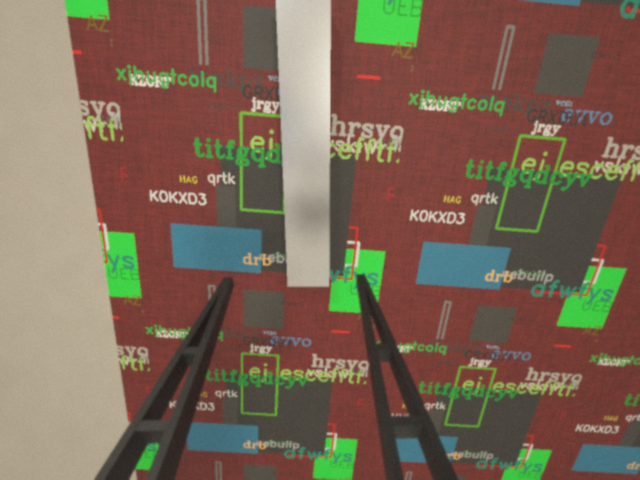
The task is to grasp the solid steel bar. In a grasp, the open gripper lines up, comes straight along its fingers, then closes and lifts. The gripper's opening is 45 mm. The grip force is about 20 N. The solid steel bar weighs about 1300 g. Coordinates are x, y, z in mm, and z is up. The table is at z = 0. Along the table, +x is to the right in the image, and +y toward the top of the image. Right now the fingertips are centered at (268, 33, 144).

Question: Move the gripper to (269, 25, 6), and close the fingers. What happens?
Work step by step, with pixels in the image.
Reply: Open fingertips: (283, 221) and (336, 220)
Their height above the table: 6 mm
Way in: clear.
The fingers overlap it by 18 mm from their tips.
Width at the pads: 35 mm
Once gripped, the pads press on it head-on.
Weight: about 1300 g
Center of mass: (306, 159)
That's more twist than the pads can resist.
Answer: It swings in the fingers, since they grip too far from its center of mass.

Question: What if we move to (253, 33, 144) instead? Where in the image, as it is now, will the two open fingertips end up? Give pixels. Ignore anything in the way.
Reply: (192, 281) and (315, 278)

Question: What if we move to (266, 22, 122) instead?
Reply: (246, 282) and (345, 280)

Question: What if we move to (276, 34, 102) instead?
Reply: (272, 244) and (360, 242)

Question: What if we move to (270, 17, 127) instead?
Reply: (252, 299) and (354, 297)

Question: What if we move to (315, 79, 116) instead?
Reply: (355, 151) and (464, 148)

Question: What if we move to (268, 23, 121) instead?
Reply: (250, 279) and (349, 277)

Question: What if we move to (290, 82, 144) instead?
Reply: (289, 139) and (431, 135)

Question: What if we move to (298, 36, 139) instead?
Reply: (314, 270) and (433, 267)
